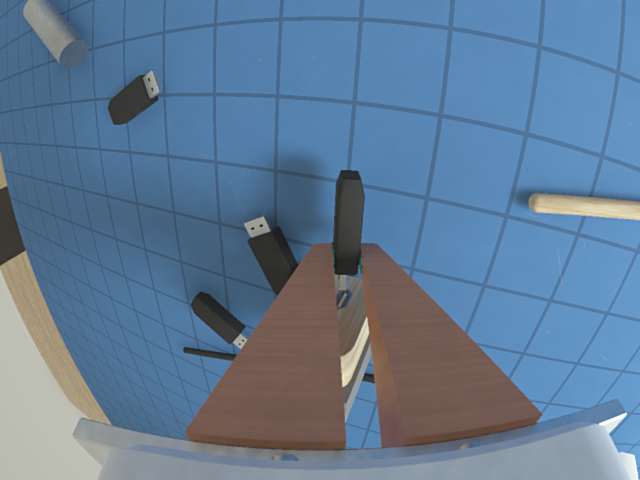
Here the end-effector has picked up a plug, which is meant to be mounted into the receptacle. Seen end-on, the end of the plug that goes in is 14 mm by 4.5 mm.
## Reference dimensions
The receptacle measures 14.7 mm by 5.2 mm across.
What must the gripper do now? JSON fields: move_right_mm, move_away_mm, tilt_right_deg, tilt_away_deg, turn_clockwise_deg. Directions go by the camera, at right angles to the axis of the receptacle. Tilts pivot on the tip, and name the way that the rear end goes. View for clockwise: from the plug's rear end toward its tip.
{"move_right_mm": 0.1, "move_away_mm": 0.1, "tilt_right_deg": -1, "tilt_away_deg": 0, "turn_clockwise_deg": 21}
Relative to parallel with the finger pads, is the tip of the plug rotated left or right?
Left
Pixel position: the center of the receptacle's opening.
[342, 298]
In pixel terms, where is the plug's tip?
[343, 281]
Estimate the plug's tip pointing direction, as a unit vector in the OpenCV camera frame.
[-0.03, 0.89, 0.46]
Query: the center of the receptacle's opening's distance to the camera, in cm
16.0 cm
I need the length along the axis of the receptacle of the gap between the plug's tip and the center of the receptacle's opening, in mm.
10 mm
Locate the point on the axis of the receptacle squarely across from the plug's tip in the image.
[343, 281]
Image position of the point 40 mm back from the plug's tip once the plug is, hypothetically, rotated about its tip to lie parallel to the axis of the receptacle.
[347, 196]
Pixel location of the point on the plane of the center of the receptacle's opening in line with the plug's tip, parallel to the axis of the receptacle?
[342, 298]
